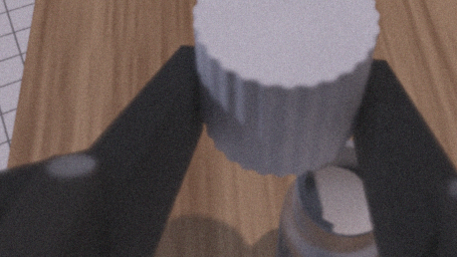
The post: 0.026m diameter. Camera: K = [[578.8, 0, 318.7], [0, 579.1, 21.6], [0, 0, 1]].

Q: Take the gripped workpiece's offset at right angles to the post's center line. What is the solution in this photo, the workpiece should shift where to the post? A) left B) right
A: B

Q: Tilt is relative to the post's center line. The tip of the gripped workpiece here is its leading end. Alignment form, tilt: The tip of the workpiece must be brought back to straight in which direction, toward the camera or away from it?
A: The tip must be brought back 5° away from the camera.
